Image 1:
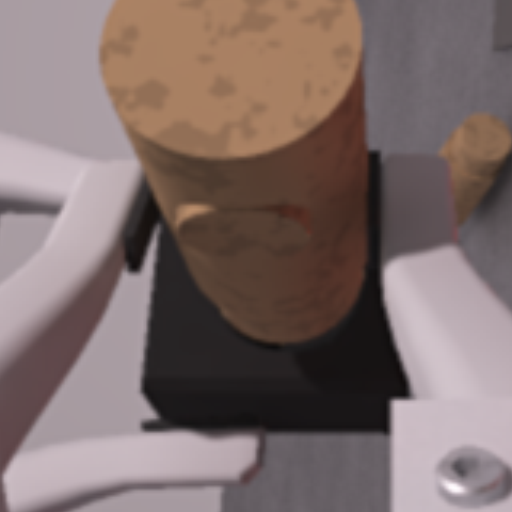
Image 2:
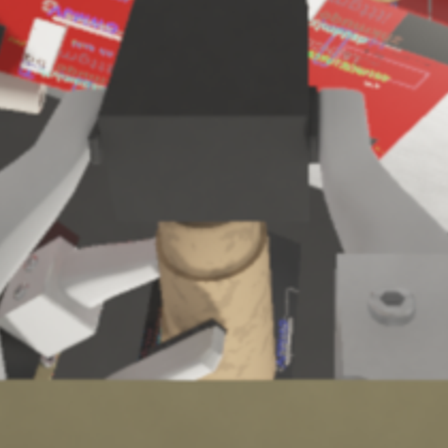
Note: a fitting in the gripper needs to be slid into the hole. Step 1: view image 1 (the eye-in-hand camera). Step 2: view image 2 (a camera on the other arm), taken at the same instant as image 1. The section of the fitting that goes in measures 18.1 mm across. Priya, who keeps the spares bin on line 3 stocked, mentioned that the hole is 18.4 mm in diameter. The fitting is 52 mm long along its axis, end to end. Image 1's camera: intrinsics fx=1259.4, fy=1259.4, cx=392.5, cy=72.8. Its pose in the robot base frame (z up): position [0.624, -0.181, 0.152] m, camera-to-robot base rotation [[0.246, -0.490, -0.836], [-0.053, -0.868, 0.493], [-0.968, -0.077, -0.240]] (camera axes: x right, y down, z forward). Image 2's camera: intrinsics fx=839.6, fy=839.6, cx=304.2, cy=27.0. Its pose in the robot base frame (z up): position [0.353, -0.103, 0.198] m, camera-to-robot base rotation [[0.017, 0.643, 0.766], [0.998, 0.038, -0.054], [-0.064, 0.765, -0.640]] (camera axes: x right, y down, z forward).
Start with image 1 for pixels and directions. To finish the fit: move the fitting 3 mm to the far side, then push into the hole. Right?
Yes. It's already straight, so go ahead.
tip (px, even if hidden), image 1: (287, 271)
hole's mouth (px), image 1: (290, 279)
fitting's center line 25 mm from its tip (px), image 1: (265, 181)
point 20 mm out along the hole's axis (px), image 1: (274, 217)
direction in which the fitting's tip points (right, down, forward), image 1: [0.02, 0.50, 0.87]
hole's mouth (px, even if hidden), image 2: (220, 146)
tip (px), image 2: (206, 191)
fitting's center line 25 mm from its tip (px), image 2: (216, 282)
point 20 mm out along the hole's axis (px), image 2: (227, 227)
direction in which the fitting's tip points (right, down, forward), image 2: [-0.01, -0.82, -0.57]
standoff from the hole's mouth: 12 mm
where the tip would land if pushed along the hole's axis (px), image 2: (202, 143)
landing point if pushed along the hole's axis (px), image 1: (295, 303)
